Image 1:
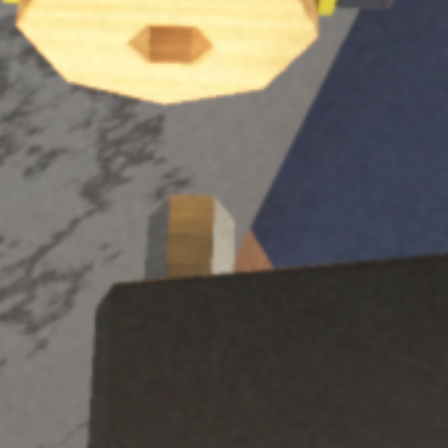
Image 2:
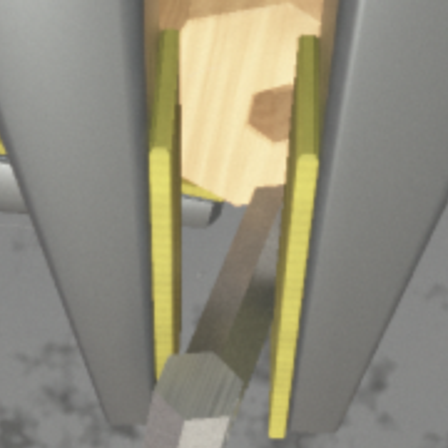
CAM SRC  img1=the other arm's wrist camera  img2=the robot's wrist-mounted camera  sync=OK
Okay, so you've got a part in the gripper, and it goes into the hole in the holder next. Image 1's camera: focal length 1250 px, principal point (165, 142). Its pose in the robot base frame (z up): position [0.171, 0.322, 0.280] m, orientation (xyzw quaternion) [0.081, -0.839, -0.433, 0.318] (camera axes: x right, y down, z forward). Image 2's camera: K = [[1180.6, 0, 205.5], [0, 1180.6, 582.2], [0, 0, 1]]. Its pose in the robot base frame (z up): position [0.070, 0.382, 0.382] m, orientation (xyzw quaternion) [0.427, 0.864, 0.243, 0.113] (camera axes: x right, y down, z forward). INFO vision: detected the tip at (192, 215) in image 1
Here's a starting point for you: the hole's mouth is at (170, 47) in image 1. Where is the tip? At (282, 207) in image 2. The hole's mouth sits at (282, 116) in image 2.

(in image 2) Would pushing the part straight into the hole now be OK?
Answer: Not yet. Tilt the part's tail end 15° to the right, pivoting on its tip. Move the part 3 mm away from the viewer. Then guide it straight in.
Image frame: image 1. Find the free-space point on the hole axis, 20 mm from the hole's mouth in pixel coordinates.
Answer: (164, 212)
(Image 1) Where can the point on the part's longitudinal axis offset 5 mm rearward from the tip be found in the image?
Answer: (190, 253)
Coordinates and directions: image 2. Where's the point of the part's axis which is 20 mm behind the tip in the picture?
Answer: (236, 323)
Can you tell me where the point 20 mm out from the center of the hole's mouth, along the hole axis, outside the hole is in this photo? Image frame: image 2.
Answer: (280, 223)
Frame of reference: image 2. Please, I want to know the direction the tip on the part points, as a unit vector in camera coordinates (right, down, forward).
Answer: [0.30, -0.82, 0.48]
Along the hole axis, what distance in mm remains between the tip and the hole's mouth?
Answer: 20 mm
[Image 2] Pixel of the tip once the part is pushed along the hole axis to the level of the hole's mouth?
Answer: (284, 97)
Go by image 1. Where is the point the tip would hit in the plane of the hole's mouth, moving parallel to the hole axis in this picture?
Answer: (196, 46)
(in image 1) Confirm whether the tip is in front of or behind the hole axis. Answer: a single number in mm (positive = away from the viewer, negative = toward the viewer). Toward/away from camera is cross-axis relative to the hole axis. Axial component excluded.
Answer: 0
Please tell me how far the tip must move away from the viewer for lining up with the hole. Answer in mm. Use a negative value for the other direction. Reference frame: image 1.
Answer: 0
